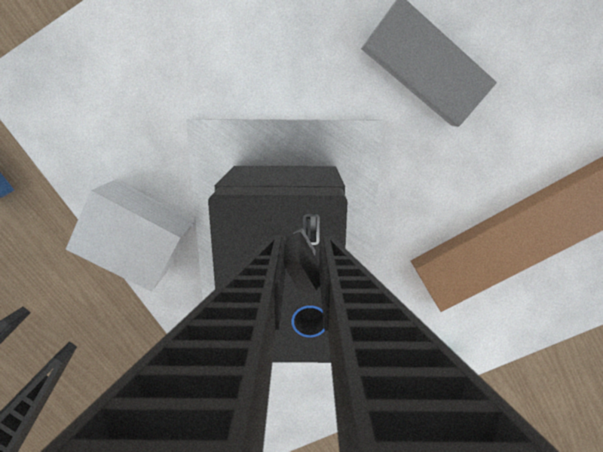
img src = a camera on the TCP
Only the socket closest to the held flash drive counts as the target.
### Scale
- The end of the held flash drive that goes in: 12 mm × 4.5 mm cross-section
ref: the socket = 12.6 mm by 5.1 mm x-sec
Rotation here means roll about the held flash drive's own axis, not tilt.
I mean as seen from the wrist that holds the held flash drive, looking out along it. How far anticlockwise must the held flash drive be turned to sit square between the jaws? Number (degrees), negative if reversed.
-29
